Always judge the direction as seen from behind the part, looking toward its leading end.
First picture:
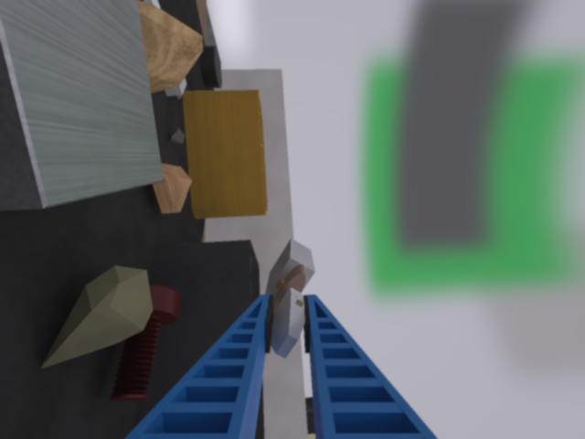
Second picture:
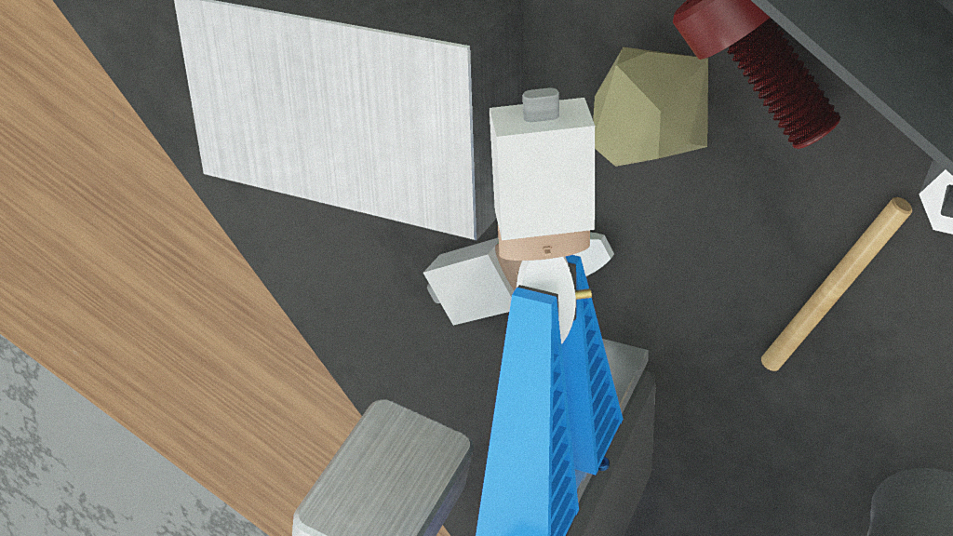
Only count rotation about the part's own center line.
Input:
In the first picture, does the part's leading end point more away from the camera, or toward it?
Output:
Away

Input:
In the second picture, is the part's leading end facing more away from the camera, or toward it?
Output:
Toward

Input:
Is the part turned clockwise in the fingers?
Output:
Yes

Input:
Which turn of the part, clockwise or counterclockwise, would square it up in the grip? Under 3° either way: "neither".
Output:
Counterclockwise
